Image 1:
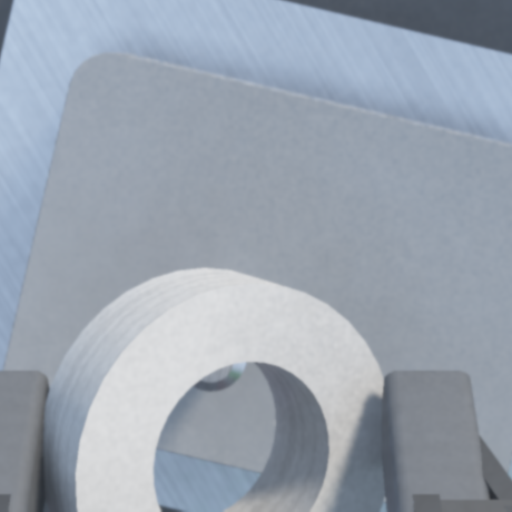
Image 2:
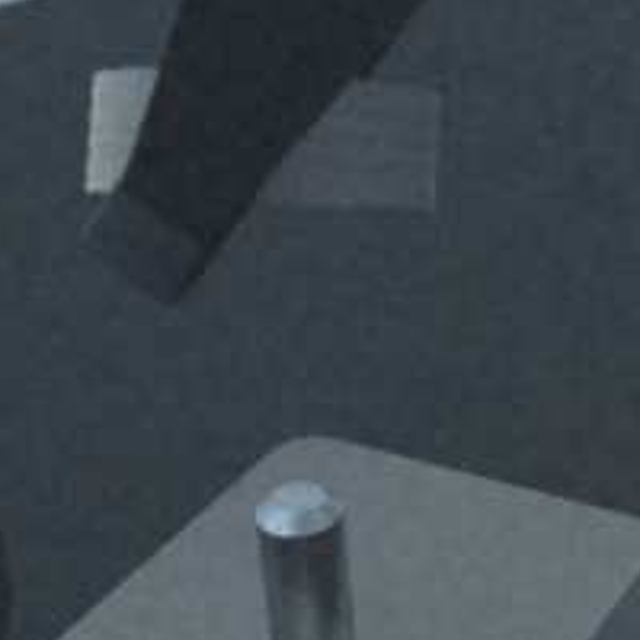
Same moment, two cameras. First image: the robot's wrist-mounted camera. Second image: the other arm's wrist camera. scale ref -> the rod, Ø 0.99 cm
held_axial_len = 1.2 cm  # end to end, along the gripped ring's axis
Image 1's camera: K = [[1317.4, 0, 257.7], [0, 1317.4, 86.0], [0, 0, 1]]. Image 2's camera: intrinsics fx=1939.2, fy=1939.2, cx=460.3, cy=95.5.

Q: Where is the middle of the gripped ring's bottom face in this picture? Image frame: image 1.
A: (195,430)
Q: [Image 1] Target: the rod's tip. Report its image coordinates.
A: (210,359)
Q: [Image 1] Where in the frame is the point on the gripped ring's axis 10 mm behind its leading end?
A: (234,453)
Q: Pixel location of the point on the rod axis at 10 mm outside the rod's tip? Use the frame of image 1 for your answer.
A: (208,377)
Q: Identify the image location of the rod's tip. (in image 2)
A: (297,497)
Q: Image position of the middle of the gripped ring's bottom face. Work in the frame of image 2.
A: (261,203)
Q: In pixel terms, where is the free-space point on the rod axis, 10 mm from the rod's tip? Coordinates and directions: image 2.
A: (289,420)
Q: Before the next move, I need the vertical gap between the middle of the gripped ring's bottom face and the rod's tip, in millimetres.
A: 36.4 mm
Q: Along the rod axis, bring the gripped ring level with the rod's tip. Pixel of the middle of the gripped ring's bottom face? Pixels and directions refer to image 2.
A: (292,499)
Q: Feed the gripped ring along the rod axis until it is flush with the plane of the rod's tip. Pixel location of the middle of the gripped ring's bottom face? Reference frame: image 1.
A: (208,355)
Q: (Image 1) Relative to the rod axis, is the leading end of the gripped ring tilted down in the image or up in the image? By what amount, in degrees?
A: down, 1 degree
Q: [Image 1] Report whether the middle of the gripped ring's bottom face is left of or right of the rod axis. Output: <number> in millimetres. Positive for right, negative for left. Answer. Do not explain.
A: -0.4
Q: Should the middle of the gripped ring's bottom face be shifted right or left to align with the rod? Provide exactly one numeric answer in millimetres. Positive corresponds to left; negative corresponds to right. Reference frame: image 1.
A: -0.4
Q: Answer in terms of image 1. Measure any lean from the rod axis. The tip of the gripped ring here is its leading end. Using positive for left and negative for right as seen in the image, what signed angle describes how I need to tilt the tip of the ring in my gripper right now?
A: -26°
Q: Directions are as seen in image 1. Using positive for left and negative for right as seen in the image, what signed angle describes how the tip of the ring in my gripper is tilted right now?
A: 26°
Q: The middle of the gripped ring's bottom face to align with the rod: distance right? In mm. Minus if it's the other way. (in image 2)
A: 0.6
